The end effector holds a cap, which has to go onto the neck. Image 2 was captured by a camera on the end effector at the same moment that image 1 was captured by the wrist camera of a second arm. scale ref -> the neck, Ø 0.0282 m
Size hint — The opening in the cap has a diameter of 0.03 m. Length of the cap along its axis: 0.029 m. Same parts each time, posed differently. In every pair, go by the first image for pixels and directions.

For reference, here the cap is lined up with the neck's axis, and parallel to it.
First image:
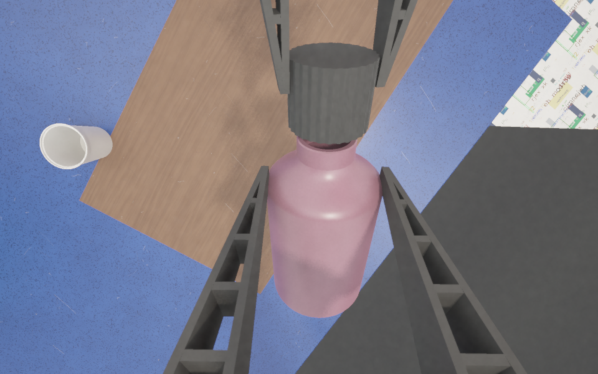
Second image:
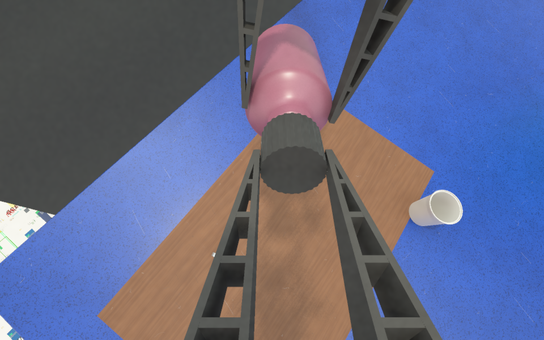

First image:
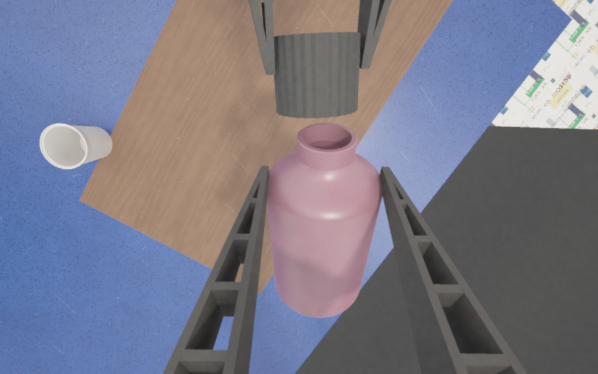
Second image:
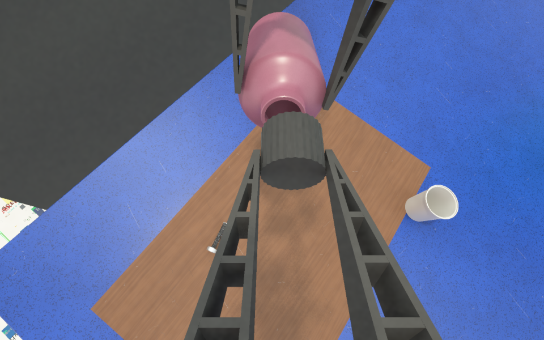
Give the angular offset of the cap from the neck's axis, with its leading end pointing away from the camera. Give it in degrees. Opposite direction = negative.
-15
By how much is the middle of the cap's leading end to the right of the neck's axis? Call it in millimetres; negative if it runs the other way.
-5.3
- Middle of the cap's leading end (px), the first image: [316, 110]
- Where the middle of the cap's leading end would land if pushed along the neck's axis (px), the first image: [315, 134]

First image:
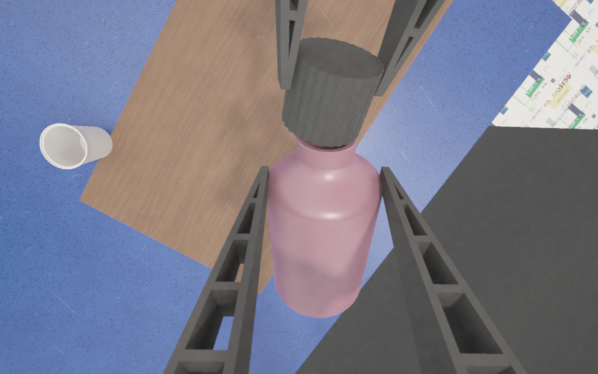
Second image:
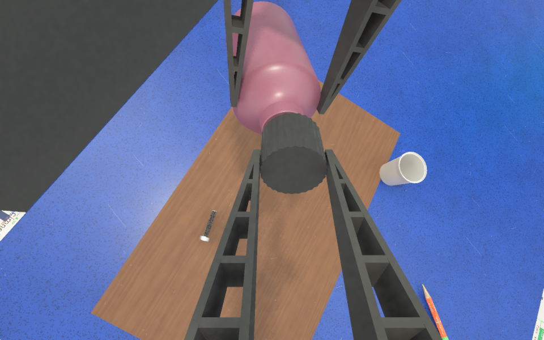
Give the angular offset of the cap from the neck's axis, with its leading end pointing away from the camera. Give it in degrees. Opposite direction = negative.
+5
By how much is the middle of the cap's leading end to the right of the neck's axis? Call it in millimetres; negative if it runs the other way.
-3.2
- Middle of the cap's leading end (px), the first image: [320, 121]
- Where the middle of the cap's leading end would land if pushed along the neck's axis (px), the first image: [320, 135]
